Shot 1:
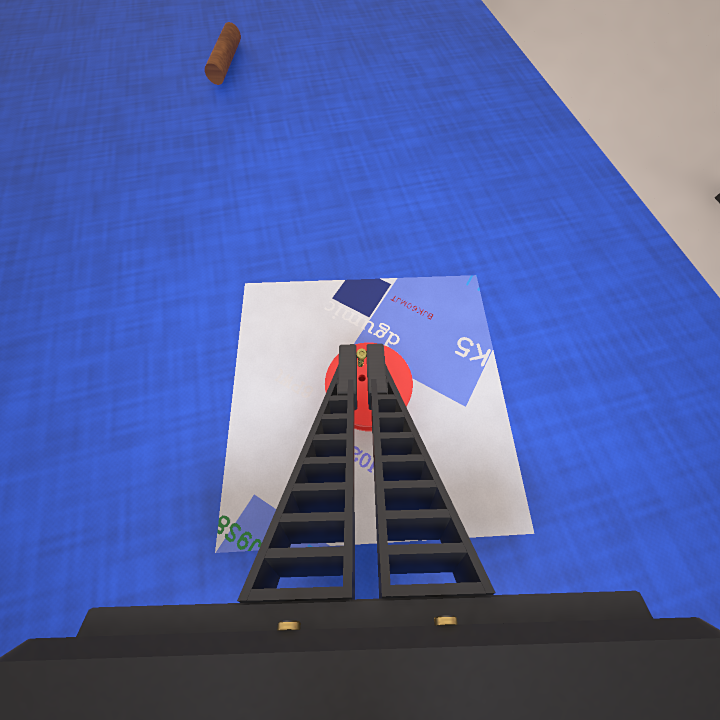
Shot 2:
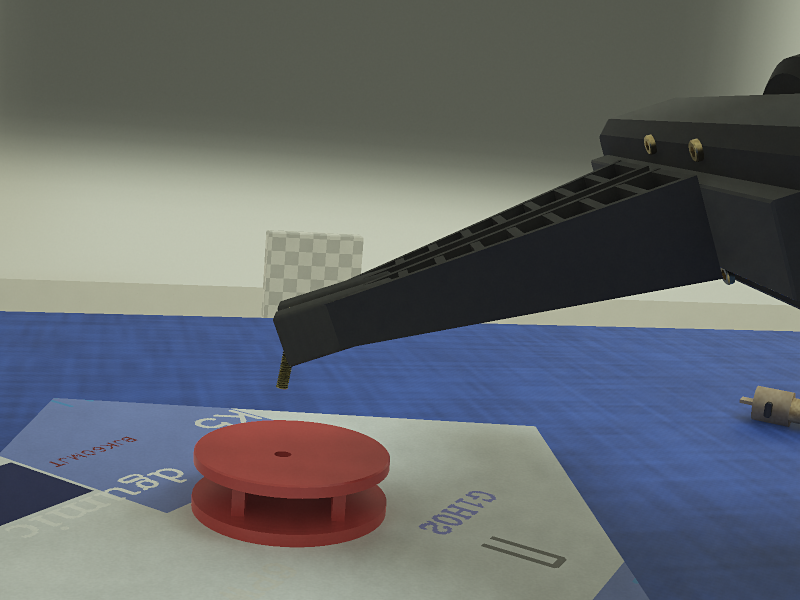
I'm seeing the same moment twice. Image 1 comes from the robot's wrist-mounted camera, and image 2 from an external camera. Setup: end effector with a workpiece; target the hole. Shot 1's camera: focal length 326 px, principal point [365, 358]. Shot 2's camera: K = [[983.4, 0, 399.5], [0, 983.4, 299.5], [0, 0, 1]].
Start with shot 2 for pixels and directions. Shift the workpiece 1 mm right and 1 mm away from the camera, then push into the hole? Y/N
No. Tilt the workpiece's tail end 8° left, pivoting on its leading end. Then make that move, and slide it straight in.
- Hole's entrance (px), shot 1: [362, 378]
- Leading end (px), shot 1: [360, 364]
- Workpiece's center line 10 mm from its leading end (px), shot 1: [361, 359]
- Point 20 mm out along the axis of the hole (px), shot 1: [362, 364]
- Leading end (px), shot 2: [281, 387]
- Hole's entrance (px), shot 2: [282, 454]
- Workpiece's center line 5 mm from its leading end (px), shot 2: [285, 367]
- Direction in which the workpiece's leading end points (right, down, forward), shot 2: [-0.21, 0.97, 0.13]
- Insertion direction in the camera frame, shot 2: [-0.08, 0.98, 0.18]
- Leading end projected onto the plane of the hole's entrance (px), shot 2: [277, 455]
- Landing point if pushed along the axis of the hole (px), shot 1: [360, 375]
